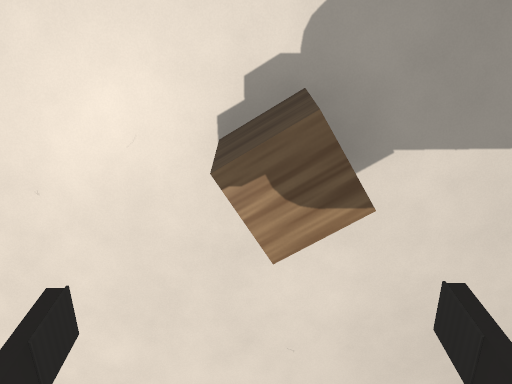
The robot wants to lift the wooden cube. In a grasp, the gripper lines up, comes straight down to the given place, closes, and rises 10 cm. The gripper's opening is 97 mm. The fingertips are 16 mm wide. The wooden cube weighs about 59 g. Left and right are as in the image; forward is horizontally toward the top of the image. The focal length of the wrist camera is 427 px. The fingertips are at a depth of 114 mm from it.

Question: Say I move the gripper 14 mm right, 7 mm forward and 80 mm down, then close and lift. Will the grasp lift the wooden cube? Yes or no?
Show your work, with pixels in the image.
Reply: Open fingertips: (175, 177) and (399, 175)
Their height above the table: 22 mm
Way in: clear.
The fingers overlap it by 24 mm from their tips.
Width at the pads: 61 mm
Once gripped, the pads press on it about 10° from head-on.
Weight: about 59 g
Center of mass: (289, 171), 3 mm horizontally from the middle of where it's gripped
The pads can hold that.
Answer: Yes

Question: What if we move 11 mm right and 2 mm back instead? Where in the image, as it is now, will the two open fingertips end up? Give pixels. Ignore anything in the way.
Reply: (117, 315) and (477, 310)

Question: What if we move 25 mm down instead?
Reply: (104, 260) and (406, 256)

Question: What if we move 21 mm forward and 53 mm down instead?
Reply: (121, 170) and (388, 166)

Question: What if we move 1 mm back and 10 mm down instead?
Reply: (88, 290) and (422, 286)

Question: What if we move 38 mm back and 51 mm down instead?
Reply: (137, 306) and (373, 303)

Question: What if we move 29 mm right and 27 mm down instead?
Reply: (197, 256) and (494, 252)
